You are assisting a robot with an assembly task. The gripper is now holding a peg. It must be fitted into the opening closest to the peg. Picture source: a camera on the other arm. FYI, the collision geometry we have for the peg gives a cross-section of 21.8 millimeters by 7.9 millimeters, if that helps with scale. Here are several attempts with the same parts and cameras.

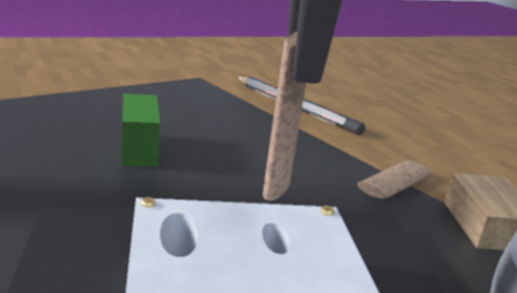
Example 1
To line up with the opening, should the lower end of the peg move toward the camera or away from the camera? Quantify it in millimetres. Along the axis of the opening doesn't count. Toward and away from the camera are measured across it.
8.2 mm away
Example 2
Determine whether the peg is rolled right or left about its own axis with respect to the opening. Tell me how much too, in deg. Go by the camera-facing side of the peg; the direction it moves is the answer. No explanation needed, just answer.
27 degrees left

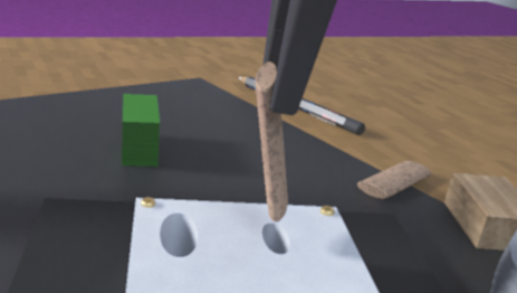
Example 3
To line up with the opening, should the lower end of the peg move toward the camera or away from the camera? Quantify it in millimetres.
2.3 mm toward
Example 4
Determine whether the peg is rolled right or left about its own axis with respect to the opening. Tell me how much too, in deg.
12 degrees left
